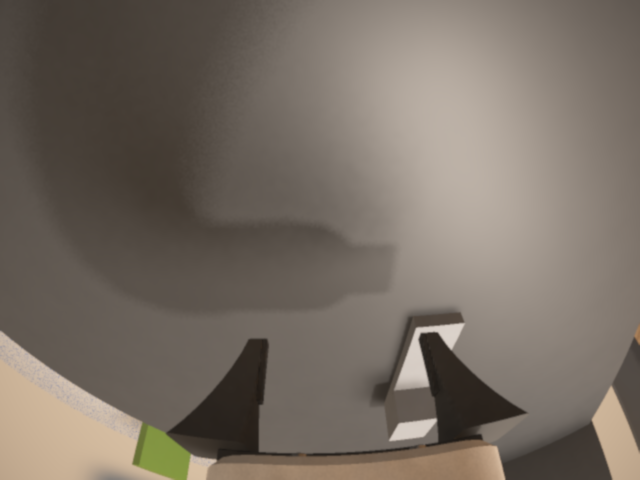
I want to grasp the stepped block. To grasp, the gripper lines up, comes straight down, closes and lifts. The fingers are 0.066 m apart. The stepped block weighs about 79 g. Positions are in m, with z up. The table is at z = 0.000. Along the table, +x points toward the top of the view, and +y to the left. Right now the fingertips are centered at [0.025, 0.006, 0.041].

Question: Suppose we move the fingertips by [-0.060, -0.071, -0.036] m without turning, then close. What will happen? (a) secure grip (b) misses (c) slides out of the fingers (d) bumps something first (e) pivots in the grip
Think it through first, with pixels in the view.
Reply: Open fingertips: [393, 344] and [482, 335]
Their height above the table: 0.005 m
Way in: clear.
The fingers overlap it by 0.004 m from their tips.
Width at the pads: 0.032 m
Once gripped, the pads press on it head-on.
Weight: about 79 g
Center of mass: [413, 396], 0.069 m horizontally from the middle of where it's gripped
The pads can hold that.
Answer: a

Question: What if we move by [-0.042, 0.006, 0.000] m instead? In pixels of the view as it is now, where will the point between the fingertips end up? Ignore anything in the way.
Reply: [328, 383]

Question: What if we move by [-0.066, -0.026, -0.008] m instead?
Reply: [380, 387]

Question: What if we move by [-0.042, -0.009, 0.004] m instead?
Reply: [358, 389]

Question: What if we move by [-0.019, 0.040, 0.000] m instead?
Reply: [259, 361]

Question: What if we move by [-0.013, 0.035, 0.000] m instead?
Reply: [266, 355]

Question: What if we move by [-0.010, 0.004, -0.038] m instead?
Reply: [331, 292]

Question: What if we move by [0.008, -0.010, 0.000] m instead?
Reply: [370, 328]

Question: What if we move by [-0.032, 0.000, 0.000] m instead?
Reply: [341, 374]
